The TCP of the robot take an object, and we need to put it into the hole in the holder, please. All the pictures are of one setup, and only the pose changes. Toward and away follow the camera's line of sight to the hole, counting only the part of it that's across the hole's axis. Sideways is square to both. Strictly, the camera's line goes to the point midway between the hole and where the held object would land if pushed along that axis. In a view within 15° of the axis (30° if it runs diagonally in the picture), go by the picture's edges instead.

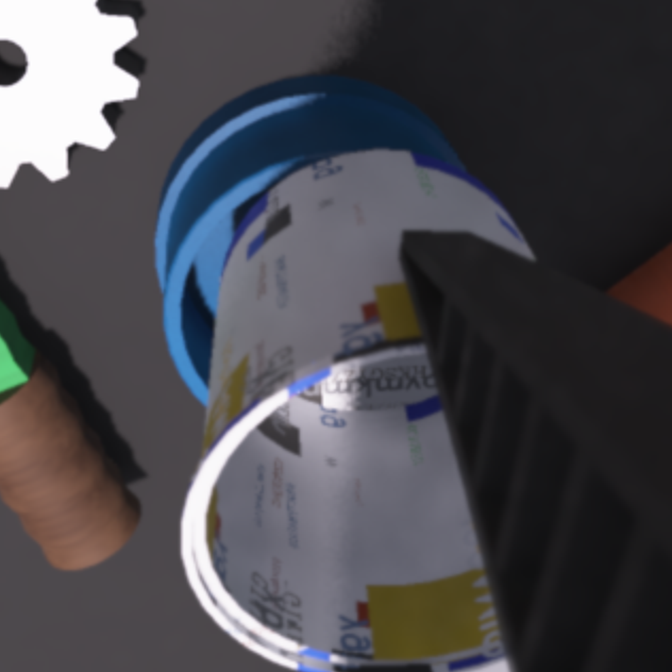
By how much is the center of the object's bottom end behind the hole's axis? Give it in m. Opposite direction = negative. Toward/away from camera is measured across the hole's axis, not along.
-0.004

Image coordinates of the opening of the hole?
x=336, y=314

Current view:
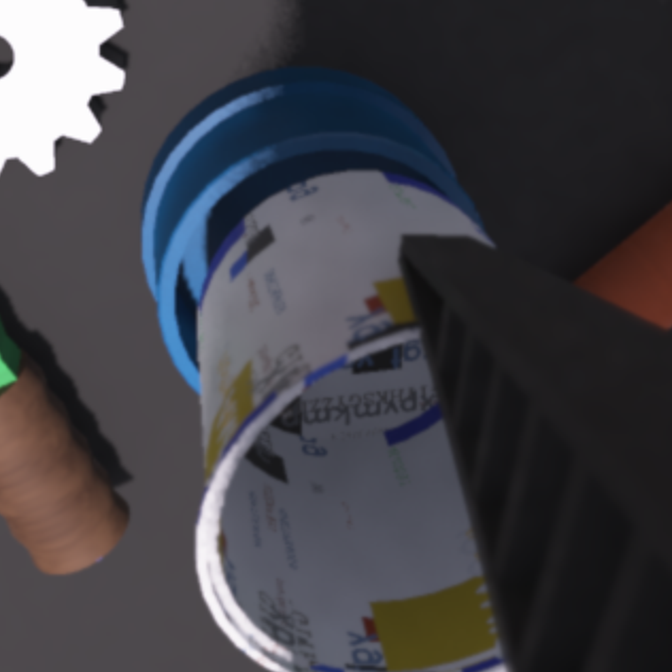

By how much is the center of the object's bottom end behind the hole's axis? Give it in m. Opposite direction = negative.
0.001

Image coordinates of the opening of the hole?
x=329, y=296

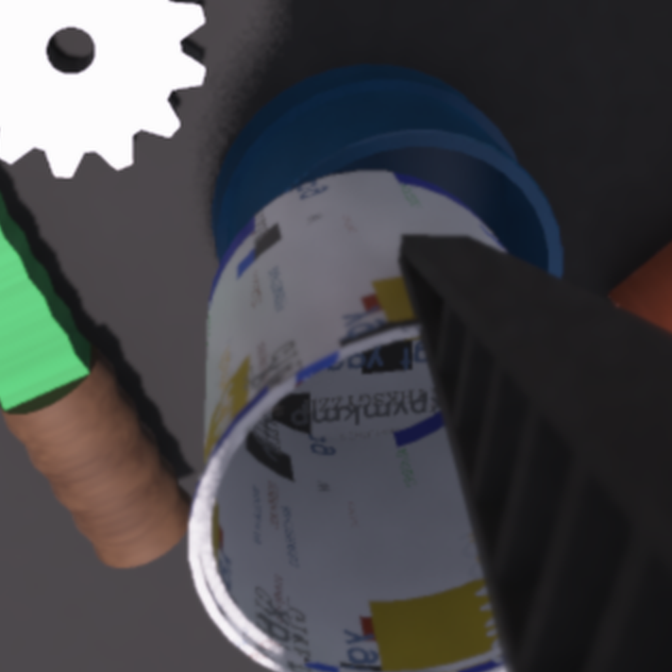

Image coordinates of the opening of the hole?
x=407, y=290

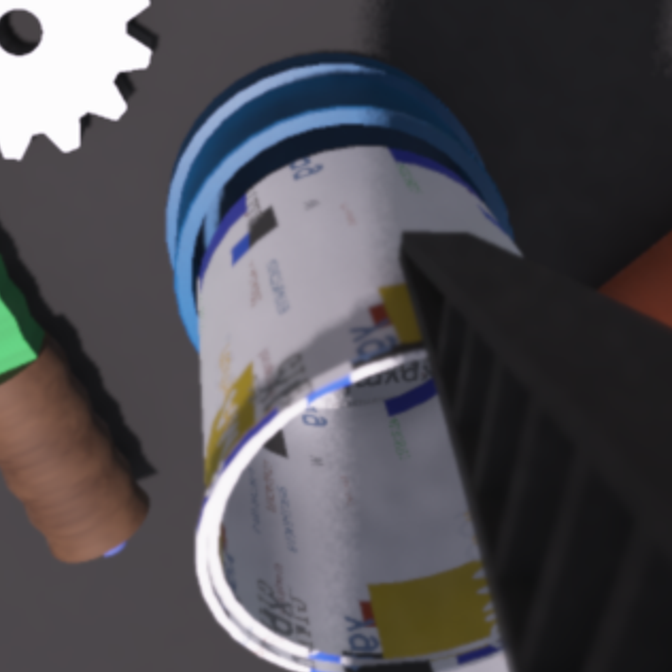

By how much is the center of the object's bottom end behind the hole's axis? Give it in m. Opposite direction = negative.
0.000

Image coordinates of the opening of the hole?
x=347, y=275

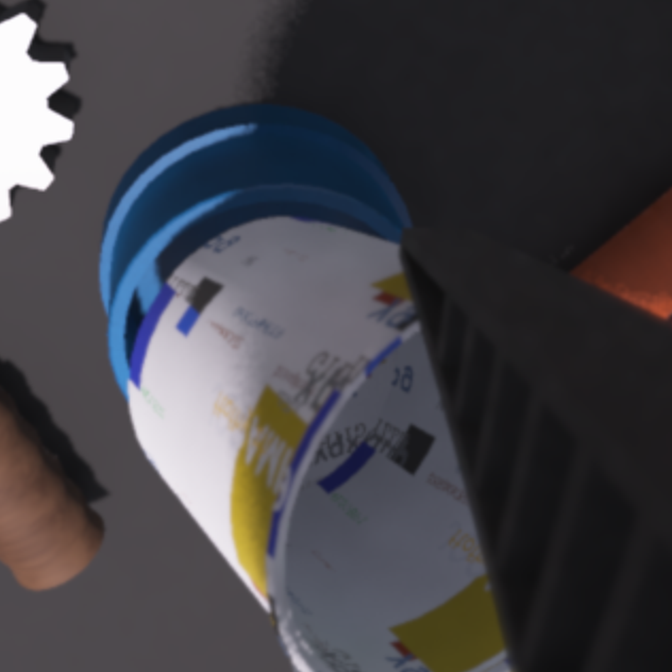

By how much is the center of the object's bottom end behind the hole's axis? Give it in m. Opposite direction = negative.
-0.002

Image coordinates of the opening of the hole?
x=274, y=338

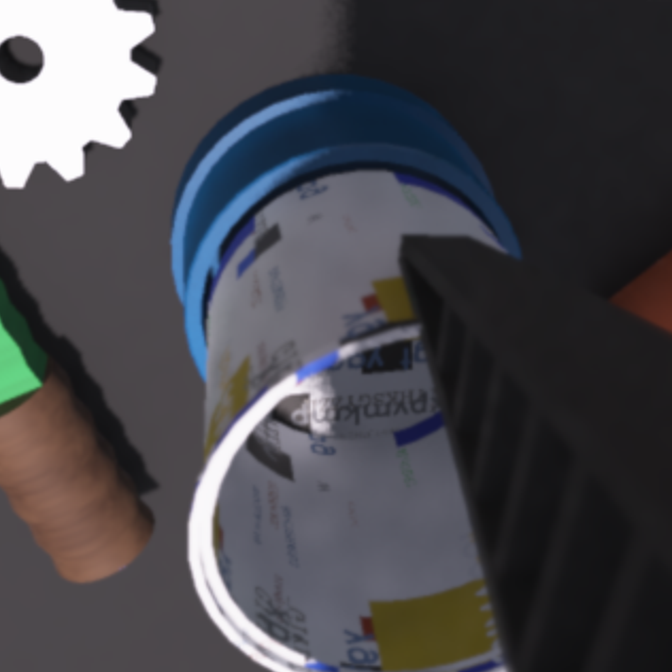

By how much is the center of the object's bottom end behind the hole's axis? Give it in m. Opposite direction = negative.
0.000

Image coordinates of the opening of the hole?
x=359, y=310

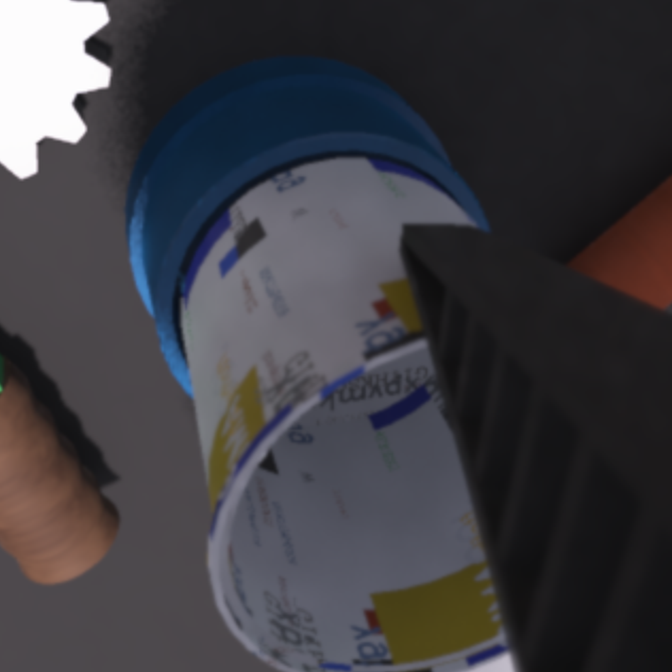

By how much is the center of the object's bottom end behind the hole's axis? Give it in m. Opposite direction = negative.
0.000

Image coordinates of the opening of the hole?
x=331, y=299

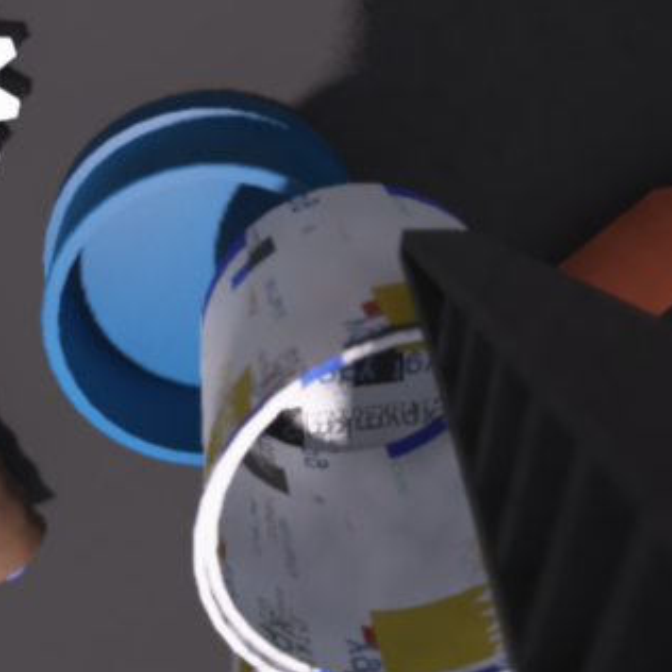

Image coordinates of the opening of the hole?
x=214, y=327
